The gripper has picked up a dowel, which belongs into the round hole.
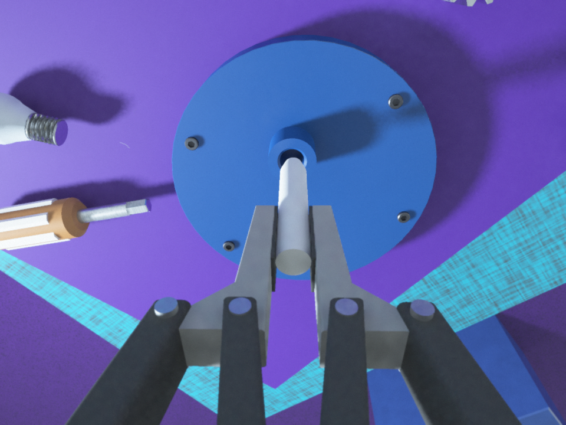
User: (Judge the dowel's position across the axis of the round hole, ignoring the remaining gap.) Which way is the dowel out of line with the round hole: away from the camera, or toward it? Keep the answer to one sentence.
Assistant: It is out of line toward the camera.
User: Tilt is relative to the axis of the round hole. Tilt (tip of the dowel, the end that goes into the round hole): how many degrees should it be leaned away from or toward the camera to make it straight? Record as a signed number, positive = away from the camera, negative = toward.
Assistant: 3.8°
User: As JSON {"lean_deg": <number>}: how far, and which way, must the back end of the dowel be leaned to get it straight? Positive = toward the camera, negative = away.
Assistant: {"lean_deg": 3.8}
